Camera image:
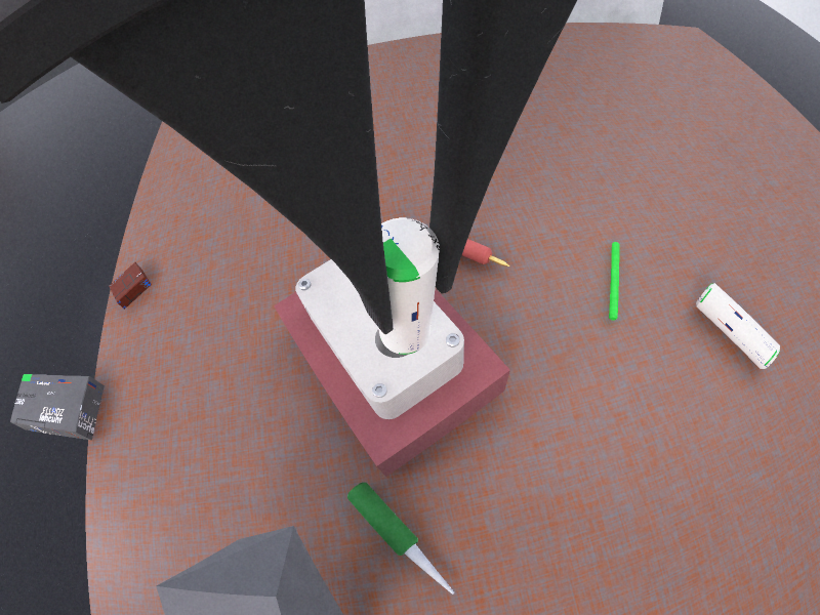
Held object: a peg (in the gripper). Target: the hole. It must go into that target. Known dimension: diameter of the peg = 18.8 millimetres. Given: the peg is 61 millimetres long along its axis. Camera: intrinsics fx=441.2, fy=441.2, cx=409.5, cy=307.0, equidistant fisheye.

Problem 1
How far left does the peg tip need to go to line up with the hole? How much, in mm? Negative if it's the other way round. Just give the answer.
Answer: 3.5
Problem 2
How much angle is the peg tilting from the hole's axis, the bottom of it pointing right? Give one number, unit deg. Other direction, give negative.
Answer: -4
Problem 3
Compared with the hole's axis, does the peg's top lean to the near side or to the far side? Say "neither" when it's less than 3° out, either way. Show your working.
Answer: If it were straight, the peg would be seen about 29° from end-on
It's seen about 21° from end-on
Its top leans 29 - 21 = 8° to the near side, so its bottom points to the far side
So: near side
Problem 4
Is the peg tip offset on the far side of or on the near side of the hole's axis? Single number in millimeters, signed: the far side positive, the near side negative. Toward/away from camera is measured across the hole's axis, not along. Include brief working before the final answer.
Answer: Bottom at [404, 332], hole at [397, 337]
Gap along the axis ≈ 20.0 mm
Pushed straight in, it lands at [410, 355]
Its miss has a component of 20.2 px to the near side
Scale that way ≈ 2.12 px/mm
Offset = 20.2 / 2.12 = 9.5 mm
So: -9.5
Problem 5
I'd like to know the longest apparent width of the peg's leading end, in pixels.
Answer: 40 px
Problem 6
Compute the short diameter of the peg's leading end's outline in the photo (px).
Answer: 37 px
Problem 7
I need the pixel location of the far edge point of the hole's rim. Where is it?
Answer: [392, 318]
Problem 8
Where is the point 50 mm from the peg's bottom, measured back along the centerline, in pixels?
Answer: [402, 265]
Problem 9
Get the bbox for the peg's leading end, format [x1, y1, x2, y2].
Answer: [384, 313, 424, 351]
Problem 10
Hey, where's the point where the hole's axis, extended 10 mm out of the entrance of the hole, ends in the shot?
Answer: [394, 326]
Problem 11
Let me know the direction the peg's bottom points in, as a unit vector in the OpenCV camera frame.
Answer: [0.00, 0.42, 0.91]
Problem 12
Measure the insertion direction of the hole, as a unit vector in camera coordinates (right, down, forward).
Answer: [0.10, 0.52, 0.85]
